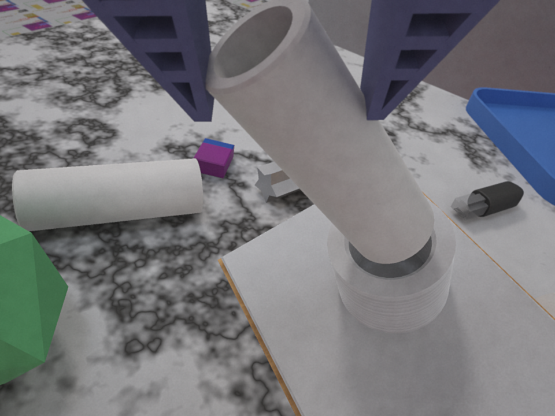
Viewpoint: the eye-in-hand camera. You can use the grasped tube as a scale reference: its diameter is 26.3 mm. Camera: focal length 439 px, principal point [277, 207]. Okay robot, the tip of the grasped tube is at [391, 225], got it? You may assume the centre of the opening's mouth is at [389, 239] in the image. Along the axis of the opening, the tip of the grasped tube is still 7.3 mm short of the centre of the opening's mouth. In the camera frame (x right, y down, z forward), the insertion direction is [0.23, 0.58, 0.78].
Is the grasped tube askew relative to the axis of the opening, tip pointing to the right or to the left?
Right
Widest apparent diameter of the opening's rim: 84 px
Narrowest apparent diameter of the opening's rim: 69 px
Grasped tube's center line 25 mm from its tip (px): [358, 182]
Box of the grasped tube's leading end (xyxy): [353, 190, 434, 263]
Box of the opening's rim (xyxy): [348, 206, 432, 275]
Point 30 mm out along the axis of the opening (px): [385, 181]
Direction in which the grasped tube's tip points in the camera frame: [0.54, 0.51, 0.66]
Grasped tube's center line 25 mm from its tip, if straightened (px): [389, 174]
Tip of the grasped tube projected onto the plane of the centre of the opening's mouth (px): [392, 238]
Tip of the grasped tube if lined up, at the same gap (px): [388, 227]
